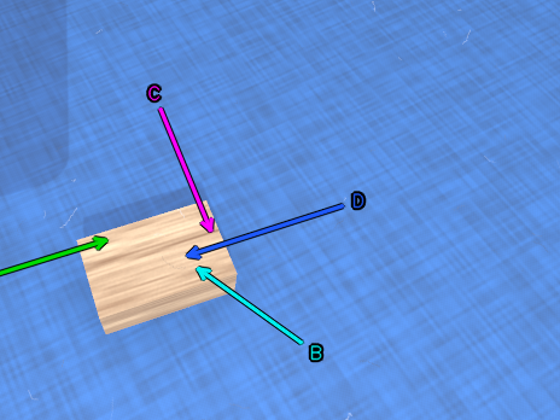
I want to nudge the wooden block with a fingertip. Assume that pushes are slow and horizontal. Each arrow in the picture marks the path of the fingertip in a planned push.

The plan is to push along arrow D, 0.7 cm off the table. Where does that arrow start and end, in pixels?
From [342, 206] to [188, 255]

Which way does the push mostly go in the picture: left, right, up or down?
left

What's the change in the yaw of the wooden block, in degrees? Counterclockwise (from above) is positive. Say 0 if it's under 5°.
0
